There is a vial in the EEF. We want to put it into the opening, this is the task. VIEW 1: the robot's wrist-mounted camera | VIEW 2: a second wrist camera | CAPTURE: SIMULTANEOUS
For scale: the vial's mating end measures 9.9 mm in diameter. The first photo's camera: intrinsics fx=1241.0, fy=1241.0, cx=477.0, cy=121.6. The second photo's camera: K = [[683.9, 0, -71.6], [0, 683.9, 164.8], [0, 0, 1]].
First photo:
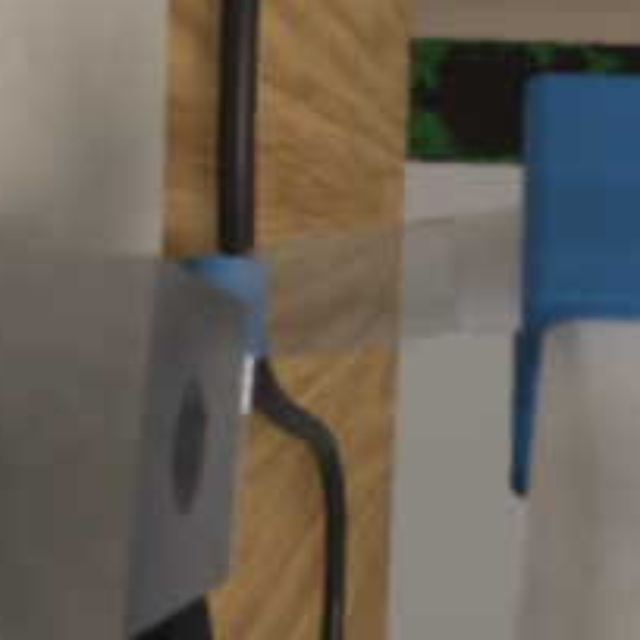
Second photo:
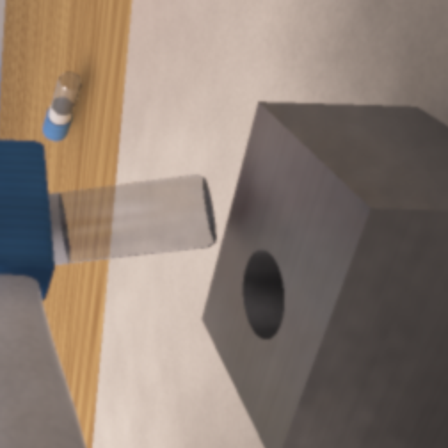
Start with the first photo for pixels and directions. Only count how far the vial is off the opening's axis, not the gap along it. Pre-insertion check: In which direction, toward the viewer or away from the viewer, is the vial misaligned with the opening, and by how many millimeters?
Away from the viewer, 5.0 mm
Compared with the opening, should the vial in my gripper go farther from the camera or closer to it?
It should go closer to the camera.
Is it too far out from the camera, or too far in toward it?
Too far out from the camera, 5.0 mm.
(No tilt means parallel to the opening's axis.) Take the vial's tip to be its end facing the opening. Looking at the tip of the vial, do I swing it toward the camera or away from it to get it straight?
Toward
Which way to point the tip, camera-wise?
Toward the camera.
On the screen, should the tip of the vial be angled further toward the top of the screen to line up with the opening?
Yes
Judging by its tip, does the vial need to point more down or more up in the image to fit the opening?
up
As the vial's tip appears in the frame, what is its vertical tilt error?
Tip tilted down
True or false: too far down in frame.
False
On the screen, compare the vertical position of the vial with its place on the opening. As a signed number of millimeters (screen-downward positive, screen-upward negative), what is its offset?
-11.6 mm
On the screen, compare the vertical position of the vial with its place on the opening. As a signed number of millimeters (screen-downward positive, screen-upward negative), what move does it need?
+11.6 mm
